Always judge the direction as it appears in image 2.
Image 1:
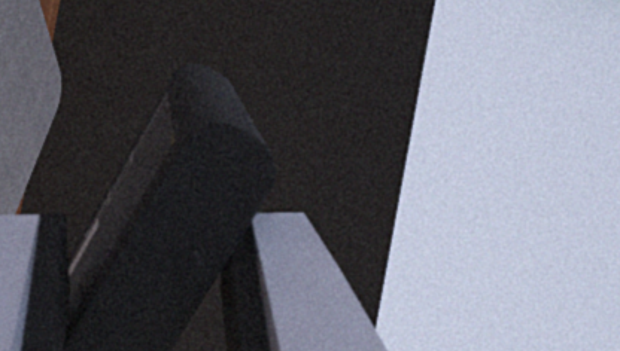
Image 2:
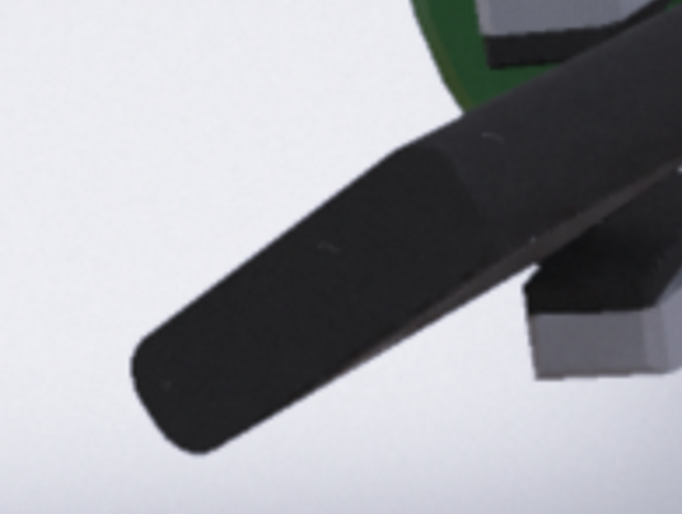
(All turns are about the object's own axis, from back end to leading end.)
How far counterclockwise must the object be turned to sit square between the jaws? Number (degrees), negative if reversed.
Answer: -30
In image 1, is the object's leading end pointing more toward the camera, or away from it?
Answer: Away
